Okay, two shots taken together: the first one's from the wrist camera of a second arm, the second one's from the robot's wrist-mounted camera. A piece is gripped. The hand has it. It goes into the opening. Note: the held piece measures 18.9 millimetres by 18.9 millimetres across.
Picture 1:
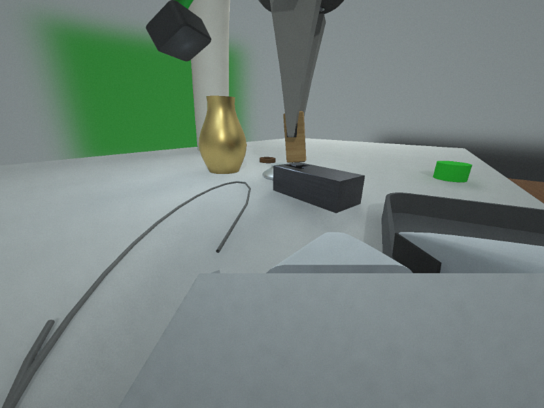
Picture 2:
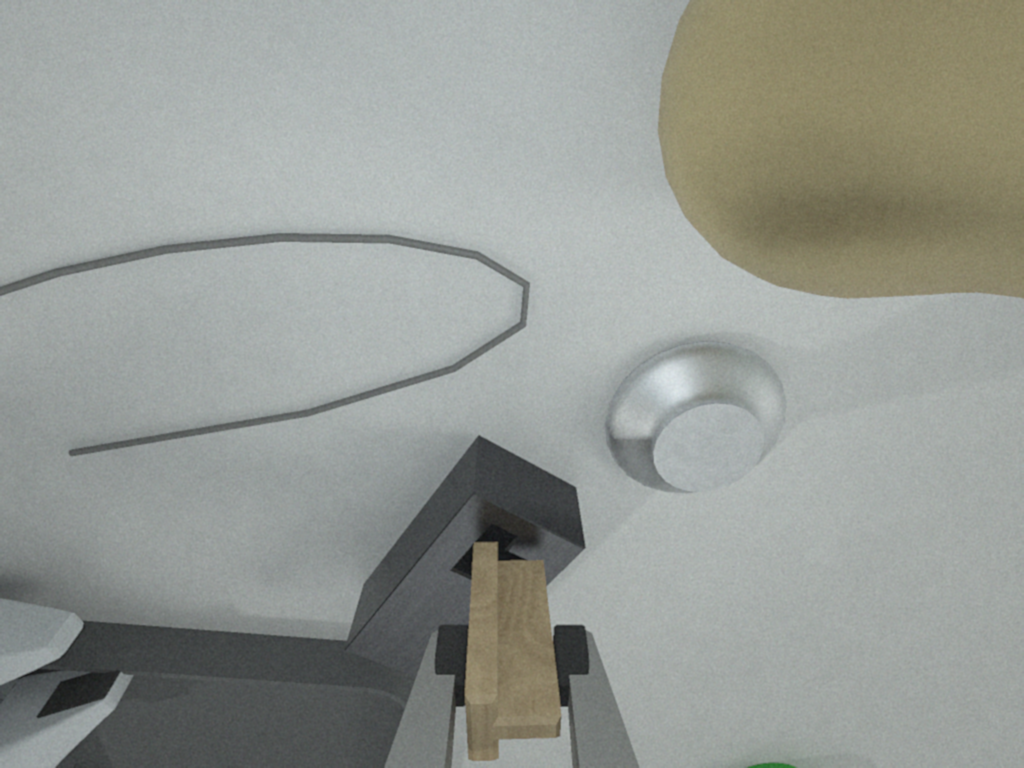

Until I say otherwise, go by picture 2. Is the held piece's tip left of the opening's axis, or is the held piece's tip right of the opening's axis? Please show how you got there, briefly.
Tip at (508, 566), opening at (503, 562)
Gap along the axis ≈ 4.2 mm
Pushed straight in, it lands at (509, 555)
Its miss has a component of 5.8 px right
Scale that way ≈ 3.49 px/mm
Offset = 5.8 / 3.49 = 1.7 mm
So: Right
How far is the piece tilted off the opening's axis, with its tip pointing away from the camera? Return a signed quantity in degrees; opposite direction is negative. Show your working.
If it were straight, the piece would be seen about 48° from end-on
It's seen about 41° from end-on
Its rear end leans 48 - 41 = 7° closer to the camera, so its tip points farther from the camera
So: 7
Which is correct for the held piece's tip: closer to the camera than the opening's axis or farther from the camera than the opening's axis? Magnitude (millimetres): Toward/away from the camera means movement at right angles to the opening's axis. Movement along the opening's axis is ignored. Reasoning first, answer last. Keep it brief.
Picture 2: tip at (508, 566), opening at (503, 562)
Picture 1: tip at (297, 161), opening at (300, 165)
Let g be the gap along the axis, d the offset away from picture 2's camera, and s the offset to the right in picture 2
s ≈ 1.7 mm
In picture 2 it looks 1.0 mm out along the axis: 0.74 g + 0.67 d = 1.0
In picture 1 it looks -2.7 mm across the axis (right is positive): 0.98 d + 0.18 s = -2.7
Solving: g = 4.1 mm, d = -3.1 mm
So: 3.1 mm closer
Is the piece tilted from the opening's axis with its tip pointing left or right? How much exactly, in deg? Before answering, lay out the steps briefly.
Tip at (508, 566)
30 mm back along its center line: (511, 658)
If it were straight, that would be at (508, 669)
The difference has a component of 3.2 px right
At about 4.37 px/mm, that's 3.2 / 4.37 = 0.7 mm
Its rear end leans asin(0.7 / 30) = 1° that way, so its tip points left
So: 1 deg left
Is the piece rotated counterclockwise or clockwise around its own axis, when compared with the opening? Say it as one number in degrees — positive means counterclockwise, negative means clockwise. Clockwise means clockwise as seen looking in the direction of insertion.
34
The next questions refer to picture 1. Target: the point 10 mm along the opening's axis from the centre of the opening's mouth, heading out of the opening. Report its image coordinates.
(300, 156)
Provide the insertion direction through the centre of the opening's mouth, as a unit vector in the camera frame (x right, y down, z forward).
[-0.02, 0.94, 0.33]
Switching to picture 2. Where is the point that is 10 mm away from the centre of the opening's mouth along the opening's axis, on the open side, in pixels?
(502, 591)
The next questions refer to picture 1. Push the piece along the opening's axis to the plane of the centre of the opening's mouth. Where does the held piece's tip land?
(297, 165)
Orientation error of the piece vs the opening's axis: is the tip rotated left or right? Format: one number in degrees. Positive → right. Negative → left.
7
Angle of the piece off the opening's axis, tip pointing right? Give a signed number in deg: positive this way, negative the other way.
7
